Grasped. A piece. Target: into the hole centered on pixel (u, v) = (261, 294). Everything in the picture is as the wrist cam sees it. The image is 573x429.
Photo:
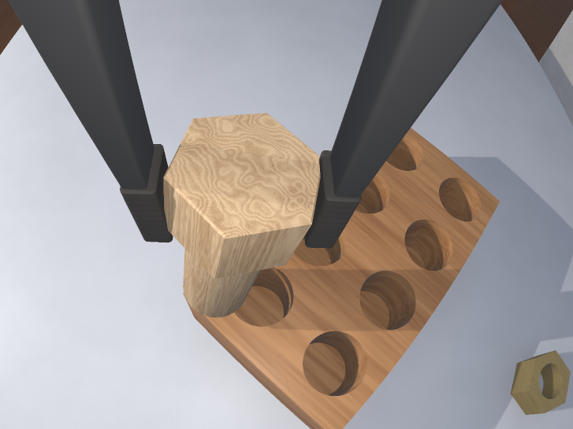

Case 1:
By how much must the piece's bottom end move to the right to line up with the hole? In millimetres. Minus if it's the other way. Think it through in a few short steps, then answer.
Bottom at (215, 286), hole at (261, 294)
Gap along the axis ≈ 11.0 mm
Pushed straight in, it lands at (216, 293)
Its miss has a component of 44.8 px to the left
Scale that way ≈ 2.2 px/mm
Offset = 44.8 / 2.2 = 20.4 mm
Final answer: 20.4
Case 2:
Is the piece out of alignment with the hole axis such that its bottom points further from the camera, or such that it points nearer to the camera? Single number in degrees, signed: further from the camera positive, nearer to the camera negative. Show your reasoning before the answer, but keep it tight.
Bottom at (215, 286)
50 mm back along its center line: (230, 231)
If it were straight, that would be at (208, 239)
The difference has a component of 9.8 px further from the camera
At about 2.95 px/mm, that's 9.8 / 2.95 = 3.3 mm
Its rear end leans asin(3.3 / 50) = 4° that way, so its bottom points nearer to the camera
Final answer: -4
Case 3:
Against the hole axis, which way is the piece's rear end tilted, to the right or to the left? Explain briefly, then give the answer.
Bottom at (215, 286)
50 mm back along its center line: (230, 231)
If it were straight, that would be at (208, 239)
The difference has a component of 21.5 px to the right
At about 3.24 px/mm, that's 21.5 / 3.24 = 6.6 mm
Its rear end leans asin(6.6 / 50) = 8° that way, so its bottom points to the left
Final answer: right
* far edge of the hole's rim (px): (262, 264)
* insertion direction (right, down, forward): [-0.04, 0.46, 0.89]
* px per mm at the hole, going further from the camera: 2.1
